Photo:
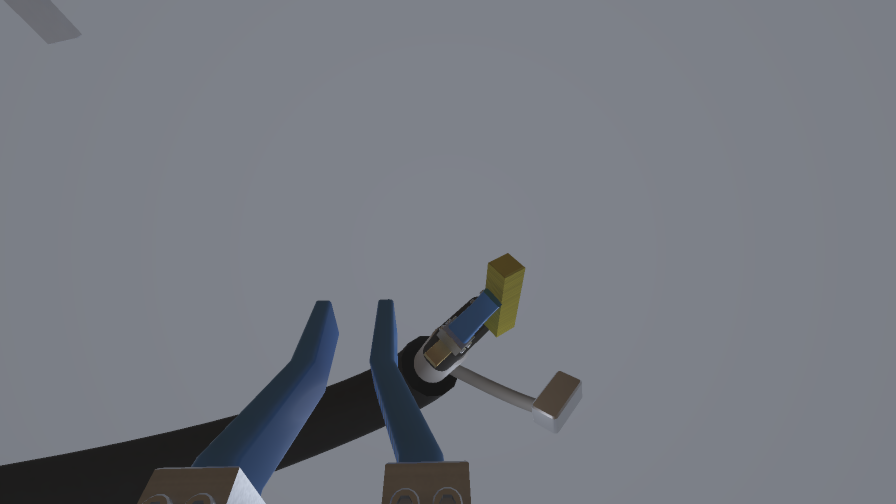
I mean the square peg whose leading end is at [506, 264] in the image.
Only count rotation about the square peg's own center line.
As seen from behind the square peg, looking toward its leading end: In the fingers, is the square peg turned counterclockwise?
Yes
